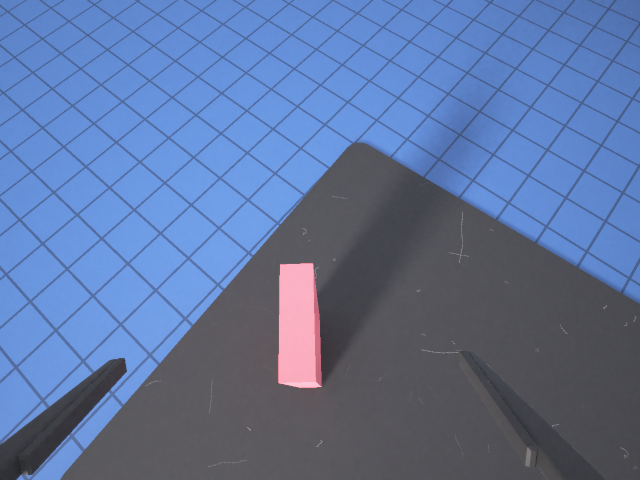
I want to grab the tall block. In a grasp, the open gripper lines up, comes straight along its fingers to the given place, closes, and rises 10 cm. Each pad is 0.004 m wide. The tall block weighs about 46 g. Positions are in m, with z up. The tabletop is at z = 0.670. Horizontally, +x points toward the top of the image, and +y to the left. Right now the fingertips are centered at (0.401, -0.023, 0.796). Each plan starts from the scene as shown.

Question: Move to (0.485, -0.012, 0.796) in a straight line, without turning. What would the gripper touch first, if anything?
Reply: Nothing

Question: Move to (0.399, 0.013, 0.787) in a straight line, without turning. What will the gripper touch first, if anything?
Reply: Nothing

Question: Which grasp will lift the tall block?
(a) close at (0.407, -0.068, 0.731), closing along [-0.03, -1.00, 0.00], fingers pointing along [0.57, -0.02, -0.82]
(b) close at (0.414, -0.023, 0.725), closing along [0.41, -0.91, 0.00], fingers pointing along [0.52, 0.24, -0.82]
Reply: (b)

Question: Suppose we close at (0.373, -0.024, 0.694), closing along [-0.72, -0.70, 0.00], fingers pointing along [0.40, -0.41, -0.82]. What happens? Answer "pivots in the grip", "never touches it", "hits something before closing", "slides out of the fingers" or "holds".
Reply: never touches it

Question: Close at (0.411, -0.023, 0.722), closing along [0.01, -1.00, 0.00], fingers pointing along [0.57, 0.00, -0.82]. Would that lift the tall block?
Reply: Yes.

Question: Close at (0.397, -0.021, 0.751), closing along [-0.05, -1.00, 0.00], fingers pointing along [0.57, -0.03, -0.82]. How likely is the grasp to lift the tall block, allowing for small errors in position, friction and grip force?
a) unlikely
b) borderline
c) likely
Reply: b

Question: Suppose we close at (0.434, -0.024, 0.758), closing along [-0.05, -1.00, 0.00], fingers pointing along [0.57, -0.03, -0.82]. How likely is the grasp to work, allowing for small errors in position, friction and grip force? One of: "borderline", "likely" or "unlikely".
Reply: likely

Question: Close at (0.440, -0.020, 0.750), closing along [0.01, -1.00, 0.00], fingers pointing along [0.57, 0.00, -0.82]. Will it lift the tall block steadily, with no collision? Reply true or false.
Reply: true

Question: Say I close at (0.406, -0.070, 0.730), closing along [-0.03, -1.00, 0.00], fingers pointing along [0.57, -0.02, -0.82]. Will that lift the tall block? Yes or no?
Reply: No

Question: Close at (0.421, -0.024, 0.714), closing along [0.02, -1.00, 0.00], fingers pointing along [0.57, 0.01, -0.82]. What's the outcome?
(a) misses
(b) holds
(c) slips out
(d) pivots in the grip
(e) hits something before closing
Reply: b

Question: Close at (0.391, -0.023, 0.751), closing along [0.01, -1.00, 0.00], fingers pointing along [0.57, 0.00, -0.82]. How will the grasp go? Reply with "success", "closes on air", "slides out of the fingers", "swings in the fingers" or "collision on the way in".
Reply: closes on air
